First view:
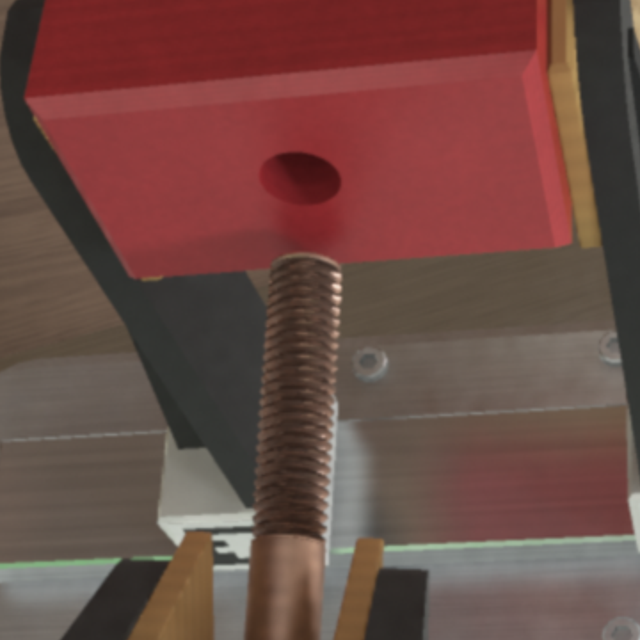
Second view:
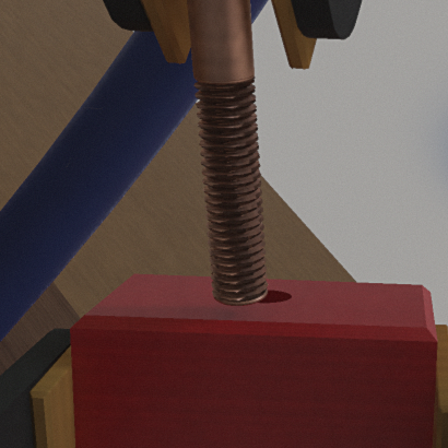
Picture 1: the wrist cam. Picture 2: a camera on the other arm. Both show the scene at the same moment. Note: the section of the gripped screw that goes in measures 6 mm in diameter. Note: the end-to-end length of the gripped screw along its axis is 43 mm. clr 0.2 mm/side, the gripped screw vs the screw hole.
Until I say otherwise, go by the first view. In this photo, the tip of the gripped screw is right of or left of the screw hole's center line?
Right
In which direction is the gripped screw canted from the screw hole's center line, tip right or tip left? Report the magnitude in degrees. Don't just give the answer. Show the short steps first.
Tip at [306, 265]
30 mm back along its center line: [283, 628]
If it were straight, that would be at [272, 602]
The difference has a component of 13.4 px right
At about 13.57 px/mm, that's 13.4 / 13.57 = 1.0 mm
Its rear end leans asin(1.0 / 30) = 2° that way, so its tip points left
Answer: Left, 2°
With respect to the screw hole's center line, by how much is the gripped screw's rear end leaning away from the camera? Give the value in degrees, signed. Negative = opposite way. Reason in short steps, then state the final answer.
If it were straight, the gripped screw would be seen about 54° from end-on
It's seen about 66° from end-on
Its rear end leans 66 - 54 = 12° away from the camera, so its tip points towards the camera
Answer: 12
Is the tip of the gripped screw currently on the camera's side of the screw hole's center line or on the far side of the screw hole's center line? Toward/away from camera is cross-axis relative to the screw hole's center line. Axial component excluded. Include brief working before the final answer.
The first view: tip at [306, 265], screw hole at [300, 179]
The second view: tip at [240, 294], screw hole at [264, 296]
Let g be the gap along the axis, d the offset away from the first view's camera, and s the offset to the right in the first view
s ≈ 1.2 mm
In the first view it looks 6.8 mm out along the axis: 0.78 g + 0.63 d = 6.8
In the second view it looks 0.1 mm out along the axis: 0.97 g - 0.22 d - 0.1 s = 0.1
Solving: g = 2.1 mm, d = 8.2 mm
Answer: Far side
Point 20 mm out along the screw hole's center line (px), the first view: [276, 399]
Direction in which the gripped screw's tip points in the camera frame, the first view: [0.03, -0.96, 0.28]
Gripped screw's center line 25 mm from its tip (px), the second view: [223, 59]
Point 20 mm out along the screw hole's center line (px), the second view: [264, 120]
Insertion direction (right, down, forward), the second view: [-0.04, 0.97, 0.25]
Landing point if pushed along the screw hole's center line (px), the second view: [240, 313]
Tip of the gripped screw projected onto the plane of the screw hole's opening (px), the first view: [308, 244]
